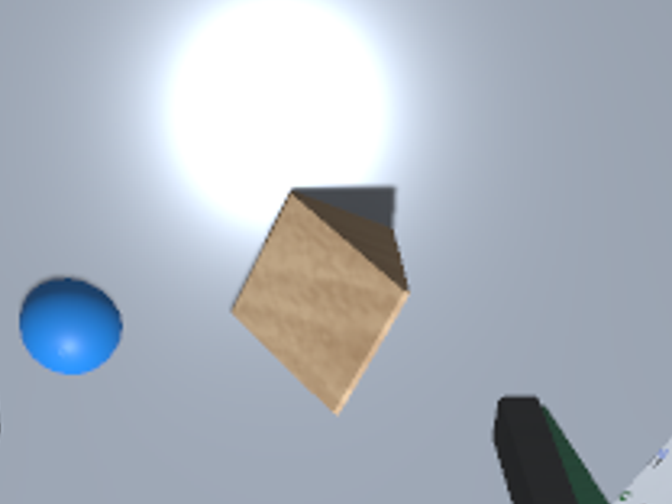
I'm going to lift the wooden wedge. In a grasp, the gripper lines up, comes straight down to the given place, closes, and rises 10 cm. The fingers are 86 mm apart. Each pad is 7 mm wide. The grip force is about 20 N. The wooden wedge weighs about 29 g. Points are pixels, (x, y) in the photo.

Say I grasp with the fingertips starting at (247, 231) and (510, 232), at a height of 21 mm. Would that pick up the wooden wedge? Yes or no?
No
